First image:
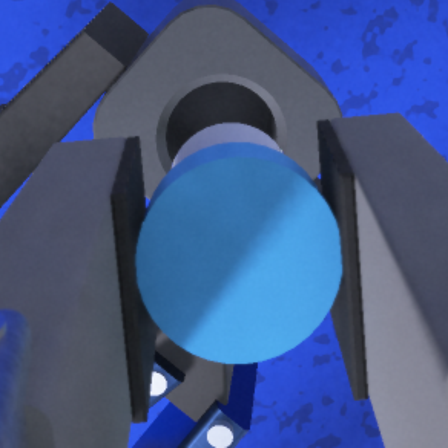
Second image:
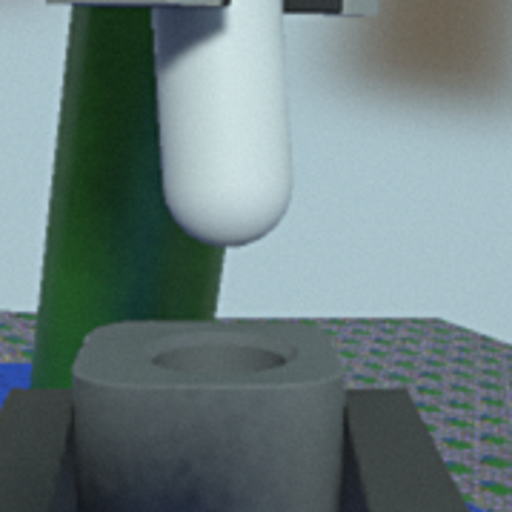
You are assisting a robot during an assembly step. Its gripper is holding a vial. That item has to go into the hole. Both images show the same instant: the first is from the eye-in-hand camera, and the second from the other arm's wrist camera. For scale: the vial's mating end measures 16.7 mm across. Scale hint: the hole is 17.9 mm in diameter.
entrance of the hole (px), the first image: (221, 138)
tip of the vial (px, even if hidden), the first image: (229, 172)
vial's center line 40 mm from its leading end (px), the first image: (237, 242)
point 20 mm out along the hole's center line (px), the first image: (224, 173)
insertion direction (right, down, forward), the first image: [-0.07, -0.09, 0.99]
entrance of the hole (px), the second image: (219, 351)
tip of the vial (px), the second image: (232, 246)
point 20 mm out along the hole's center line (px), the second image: (219, 200)
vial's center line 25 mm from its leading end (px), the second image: (220, 51)
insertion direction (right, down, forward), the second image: [0.00, 1.00, 0.05]
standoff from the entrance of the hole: 14.2 mm
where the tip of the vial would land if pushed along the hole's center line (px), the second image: (231, 352)
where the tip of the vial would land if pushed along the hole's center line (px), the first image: (227, 148)

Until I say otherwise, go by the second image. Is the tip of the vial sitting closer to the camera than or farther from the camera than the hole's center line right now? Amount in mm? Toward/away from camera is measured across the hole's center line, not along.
closer, 0.6 mm

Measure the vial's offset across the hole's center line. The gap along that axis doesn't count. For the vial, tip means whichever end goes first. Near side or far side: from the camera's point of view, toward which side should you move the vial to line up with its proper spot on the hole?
Far side

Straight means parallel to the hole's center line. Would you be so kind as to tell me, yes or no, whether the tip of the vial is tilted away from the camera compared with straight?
No

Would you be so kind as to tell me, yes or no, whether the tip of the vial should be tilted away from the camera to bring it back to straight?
Yes
